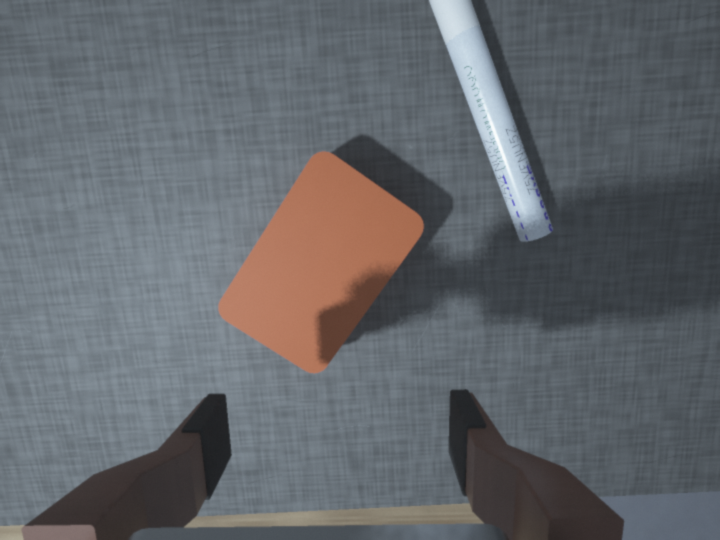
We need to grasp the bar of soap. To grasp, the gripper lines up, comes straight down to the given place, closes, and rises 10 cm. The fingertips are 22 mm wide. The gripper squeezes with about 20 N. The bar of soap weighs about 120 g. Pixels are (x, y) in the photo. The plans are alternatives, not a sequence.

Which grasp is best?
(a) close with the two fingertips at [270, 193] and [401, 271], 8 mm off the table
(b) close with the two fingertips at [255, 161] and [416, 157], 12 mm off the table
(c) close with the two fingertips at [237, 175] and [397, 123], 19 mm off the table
(a)

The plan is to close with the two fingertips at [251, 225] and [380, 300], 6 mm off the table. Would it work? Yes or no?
Yes

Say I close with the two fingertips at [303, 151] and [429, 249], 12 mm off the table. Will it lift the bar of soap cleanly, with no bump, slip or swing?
Yes.

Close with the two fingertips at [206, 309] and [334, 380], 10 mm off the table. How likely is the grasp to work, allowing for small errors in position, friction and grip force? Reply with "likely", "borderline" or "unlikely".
borderline

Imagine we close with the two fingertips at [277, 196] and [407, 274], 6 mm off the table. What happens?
It's held firmly, and lifts cleanly.

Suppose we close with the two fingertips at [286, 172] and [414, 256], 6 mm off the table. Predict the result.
It's held firmly, and lifts cleanly.
